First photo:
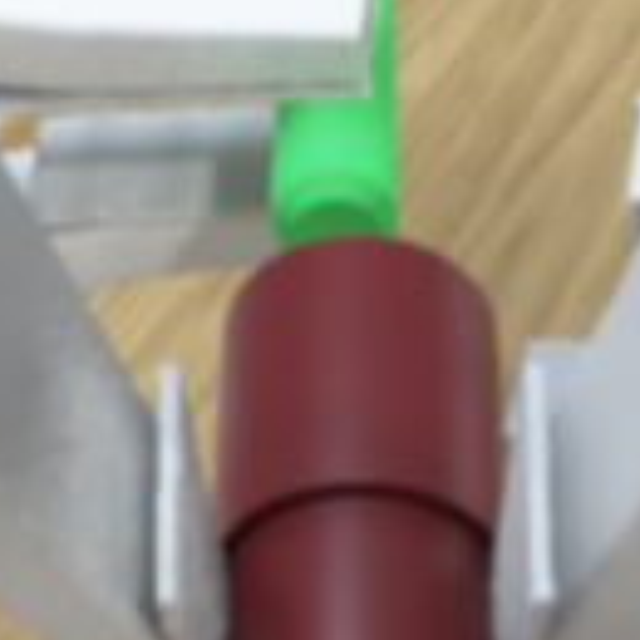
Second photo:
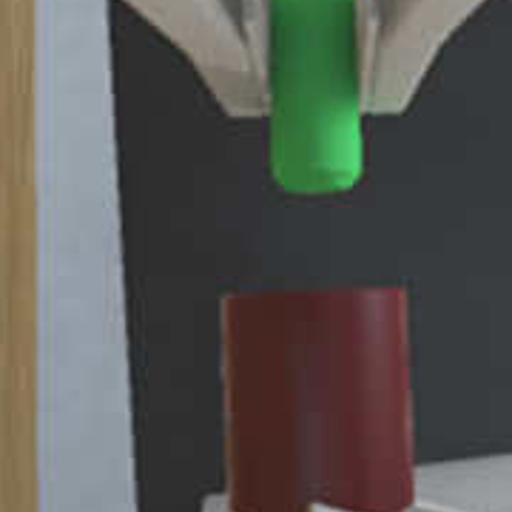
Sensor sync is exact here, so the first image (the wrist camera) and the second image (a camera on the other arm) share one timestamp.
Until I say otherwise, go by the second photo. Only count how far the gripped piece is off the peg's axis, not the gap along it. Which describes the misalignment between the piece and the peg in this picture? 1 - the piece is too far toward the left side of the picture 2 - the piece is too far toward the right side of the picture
1
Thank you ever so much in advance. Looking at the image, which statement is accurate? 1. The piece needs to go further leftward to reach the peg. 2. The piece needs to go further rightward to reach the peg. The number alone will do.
2
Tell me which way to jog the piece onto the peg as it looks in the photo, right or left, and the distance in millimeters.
Right, 0.6 millimeters
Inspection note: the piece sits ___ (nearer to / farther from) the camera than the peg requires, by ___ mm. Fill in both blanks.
Farther from, 1.9 mm
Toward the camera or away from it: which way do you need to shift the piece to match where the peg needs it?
Toward
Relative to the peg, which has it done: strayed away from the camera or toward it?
away
